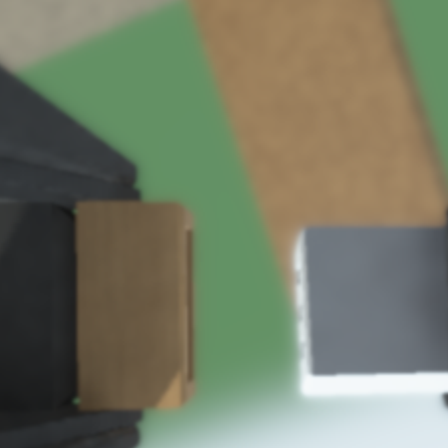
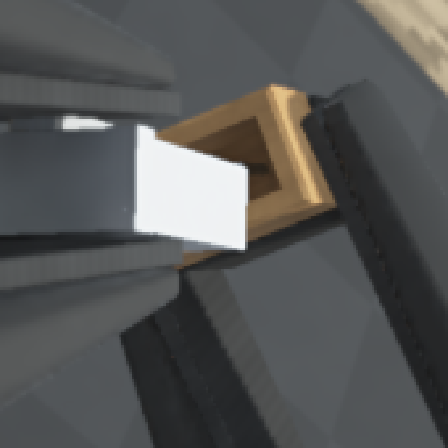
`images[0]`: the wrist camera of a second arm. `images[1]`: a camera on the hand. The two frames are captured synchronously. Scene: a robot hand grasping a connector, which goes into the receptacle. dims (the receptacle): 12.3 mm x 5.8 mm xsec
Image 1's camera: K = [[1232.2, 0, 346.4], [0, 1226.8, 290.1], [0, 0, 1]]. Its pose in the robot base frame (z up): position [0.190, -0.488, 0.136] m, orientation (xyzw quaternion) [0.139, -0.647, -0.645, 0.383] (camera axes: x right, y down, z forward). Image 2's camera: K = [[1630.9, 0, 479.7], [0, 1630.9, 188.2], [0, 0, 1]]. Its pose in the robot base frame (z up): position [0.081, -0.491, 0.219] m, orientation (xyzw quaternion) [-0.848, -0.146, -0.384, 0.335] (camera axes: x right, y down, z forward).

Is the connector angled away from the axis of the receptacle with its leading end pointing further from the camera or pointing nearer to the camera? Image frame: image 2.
nearer

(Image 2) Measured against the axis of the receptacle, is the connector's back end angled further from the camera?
yes

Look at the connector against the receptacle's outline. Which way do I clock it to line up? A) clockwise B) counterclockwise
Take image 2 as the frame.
B

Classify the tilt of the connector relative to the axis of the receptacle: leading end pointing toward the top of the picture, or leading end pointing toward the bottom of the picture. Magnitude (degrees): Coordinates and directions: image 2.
down, 6°

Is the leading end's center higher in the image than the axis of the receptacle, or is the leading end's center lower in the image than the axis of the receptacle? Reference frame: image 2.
lower

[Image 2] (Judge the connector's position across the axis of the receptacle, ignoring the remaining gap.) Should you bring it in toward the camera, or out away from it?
Out away from it

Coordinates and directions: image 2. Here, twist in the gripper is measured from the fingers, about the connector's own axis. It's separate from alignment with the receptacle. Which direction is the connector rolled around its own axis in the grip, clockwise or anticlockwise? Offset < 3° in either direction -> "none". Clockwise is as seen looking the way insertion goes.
none

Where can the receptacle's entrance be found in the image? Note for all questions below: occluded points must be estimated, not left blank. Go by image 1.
[190, 304]

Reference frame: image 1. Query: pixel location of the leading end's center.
[300, 311]

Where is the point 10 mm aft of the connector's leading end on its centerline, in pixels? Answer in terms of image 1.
[427, 309]

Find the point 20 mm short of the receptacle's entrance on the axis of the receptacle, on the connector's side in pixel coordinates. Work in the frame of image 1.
[442, 301]

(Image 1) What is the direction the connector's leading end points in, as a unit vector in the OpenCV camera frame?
[-0.99, 0.01, -0.14]

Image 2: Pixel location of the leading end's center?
[165, 212]

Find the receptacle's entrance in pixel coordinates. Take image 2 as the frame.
[195, 182]

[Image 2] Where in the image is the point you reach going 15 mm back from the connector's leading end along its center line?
[53, 186]

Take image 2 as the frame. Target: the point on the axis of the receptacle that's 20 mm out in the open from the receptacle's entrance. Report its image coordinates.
[68, 175]

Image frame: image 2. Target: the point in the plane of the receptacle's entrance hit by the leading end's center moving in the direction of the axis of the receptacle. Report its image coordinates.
[214, 212]

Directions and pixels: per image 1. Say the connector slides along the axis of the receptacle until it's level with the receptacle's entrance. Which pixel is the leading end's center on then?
[187, 313]

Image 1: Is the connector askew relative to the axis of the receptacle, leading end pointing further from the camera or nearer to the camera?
nearer

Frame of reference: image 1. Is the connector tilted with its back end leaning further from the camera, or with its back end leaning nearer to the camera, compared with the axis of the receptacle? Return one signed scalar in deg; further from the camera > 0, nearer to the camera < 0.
6
